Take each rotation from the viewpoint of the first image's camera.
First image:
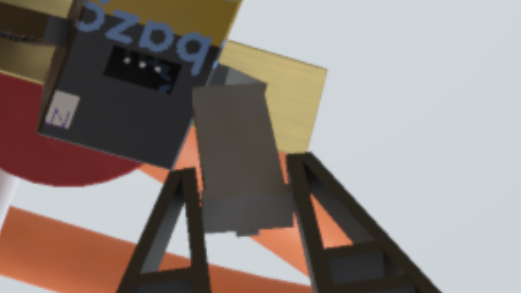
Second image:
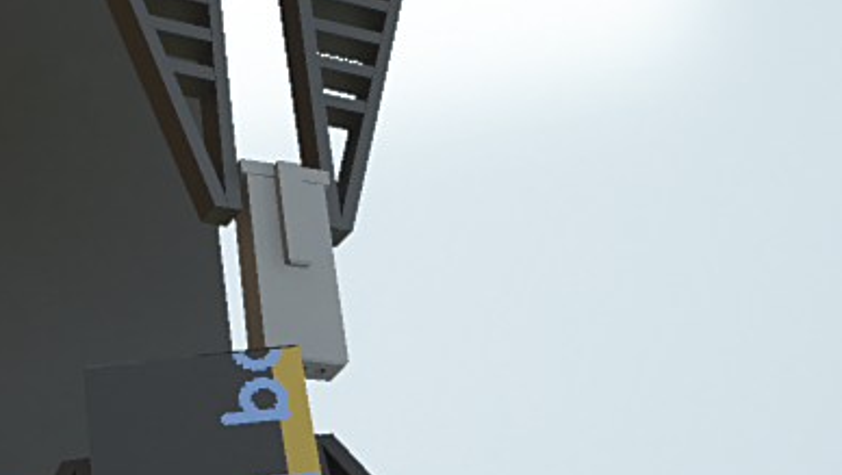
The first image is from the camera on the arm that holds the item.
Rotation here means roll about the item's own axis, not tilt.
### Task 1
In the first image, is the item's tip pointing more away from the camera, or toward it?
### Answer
away
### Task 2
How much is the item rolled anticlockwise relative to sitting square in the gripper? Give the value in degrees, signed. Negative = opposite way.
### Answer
-4
